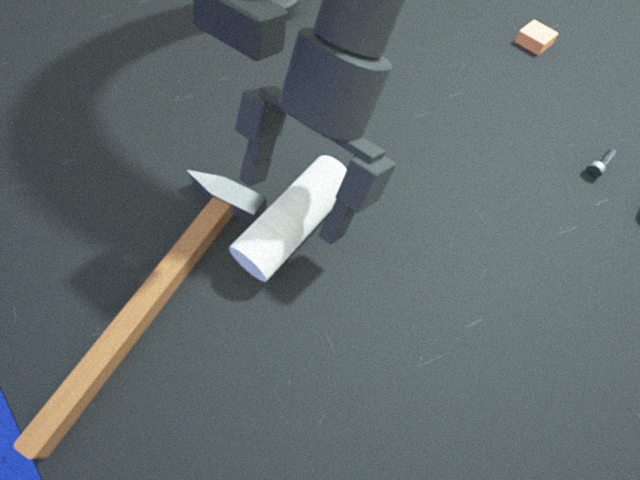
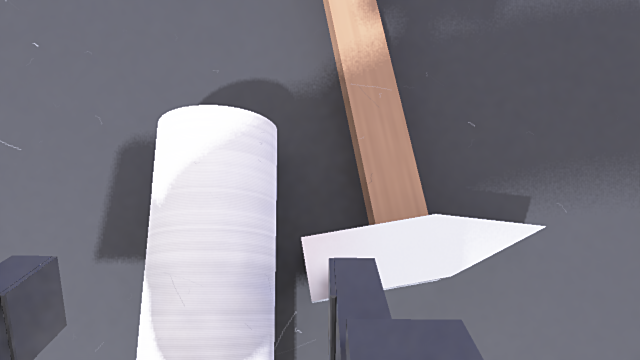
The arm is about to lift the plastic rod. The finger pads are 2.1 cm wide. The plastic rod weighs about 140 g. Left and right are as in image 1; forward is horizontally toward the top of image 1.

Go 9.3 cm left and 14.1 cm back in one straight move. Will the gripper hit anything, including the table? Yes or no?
No
